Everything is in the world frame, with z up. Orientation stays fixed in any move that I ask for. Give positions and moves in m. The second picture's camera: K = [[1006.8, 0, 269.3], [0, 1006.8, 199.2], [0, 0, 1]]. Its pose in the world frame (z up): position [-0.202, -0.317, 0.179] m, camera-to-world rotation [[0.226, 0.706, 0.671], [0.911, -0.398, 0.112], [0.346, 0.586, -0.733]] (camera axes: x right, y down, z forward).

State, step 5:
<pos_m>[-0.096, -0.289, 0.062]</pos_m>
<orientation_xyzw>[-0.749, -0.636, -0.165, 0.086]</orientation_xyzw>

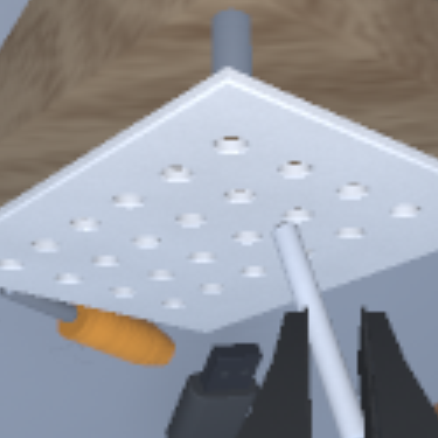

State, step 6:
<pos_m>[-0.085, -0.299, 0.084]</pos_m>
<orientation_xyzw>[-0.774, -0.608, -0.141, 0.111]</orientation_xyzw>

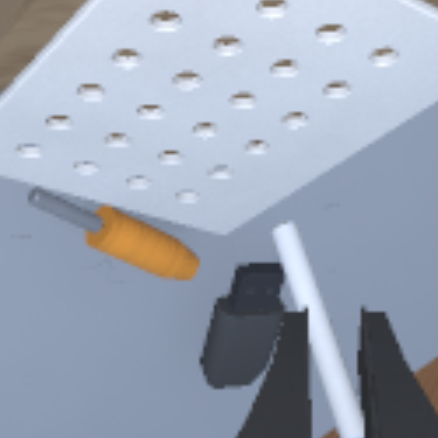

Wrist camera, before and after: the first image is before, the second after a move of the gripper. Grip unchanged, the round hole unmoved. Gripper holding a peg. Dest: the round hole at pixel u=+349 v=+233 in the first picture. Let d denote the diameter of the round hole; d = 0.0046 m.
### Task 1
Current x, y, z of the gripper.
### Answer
[-0.085, -0.299, 0.084]
